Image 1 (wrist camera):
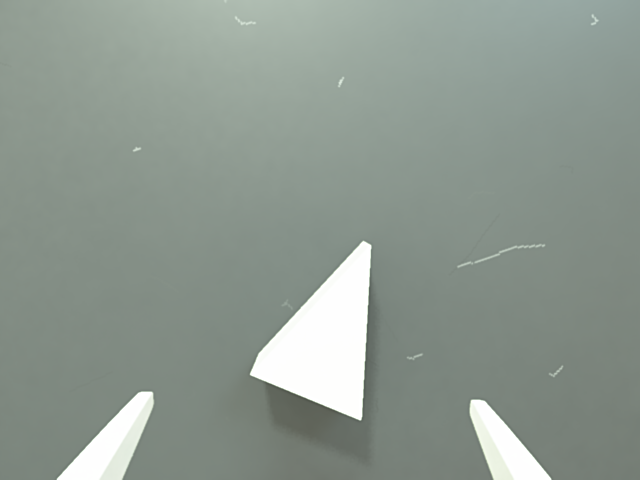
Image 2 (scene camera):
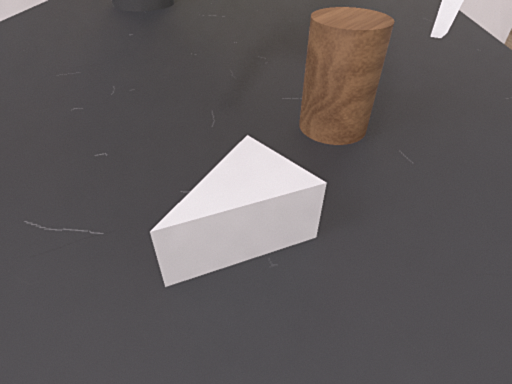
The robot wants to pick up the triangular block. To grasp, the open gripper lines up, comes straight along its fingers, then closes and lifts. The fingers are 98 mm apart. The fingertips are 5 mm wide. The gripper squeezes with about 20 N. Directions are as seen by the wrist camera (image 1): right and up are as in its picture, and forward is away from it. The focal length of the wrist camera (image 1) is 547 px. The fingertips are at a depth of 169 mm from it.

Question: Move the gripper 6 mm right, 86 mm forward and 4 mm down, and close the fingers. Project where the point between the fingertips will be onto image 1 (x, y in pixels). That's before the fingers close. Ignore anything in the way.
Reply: (327, 356)

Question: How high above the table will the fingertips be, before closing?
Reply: 18 mm

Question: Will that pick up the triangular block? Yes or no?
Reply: Yes

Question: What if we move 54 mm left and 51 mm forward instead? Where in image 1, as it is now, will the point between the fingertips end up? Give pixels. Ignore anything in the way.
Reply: (179, 364)

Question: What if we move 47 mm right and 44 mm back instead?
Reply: (514, 458)

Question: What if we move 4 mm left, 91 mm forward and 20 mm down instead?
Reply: (306, 387)
